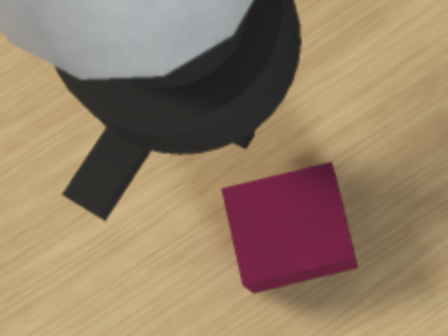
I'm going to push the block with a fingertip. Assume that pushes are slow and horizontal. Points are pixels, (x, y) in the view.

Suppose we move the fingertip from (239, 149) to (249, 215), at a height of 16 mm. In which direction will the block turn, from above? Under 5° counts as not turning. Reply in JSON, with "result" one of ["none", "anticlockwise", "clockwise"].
{"result": "anticlockwise"}
